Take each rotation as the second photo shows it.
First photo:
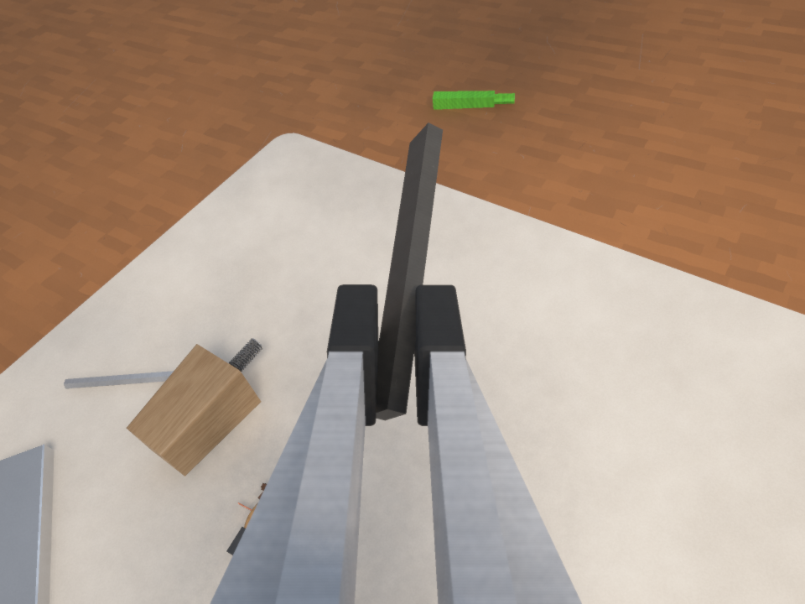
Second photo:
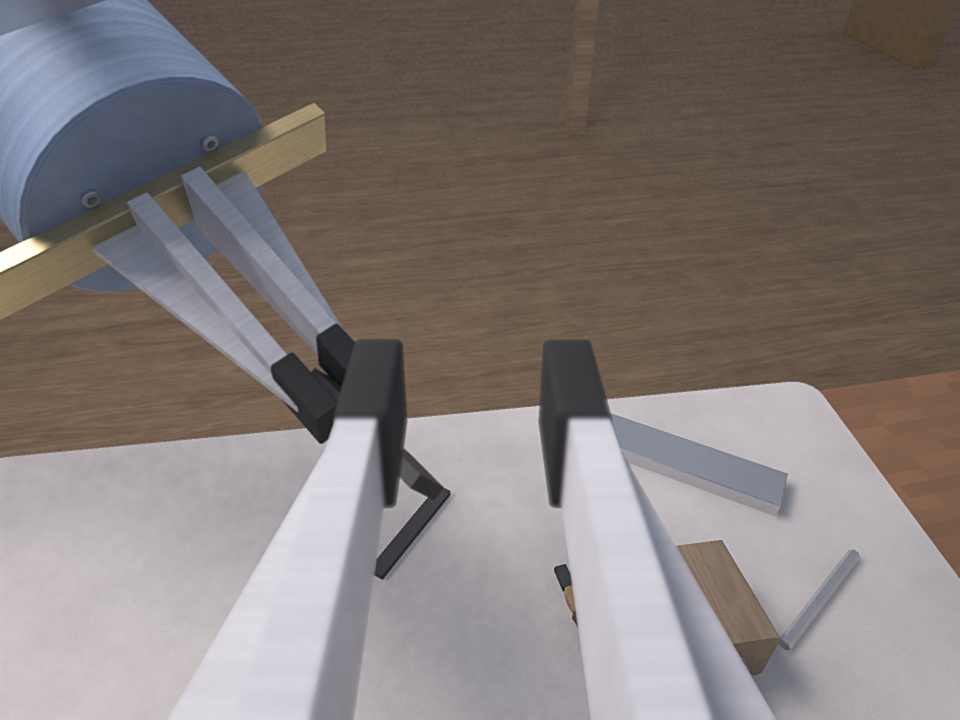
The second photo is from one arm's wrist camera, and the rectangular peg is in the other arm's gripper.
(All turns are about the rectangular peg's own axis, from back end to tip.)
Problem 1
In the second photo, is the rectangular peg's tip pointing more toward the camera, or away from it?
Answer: Toward
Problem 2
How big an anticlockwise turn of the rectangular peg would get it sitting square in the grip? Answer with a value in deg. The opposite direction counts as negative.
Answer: -28
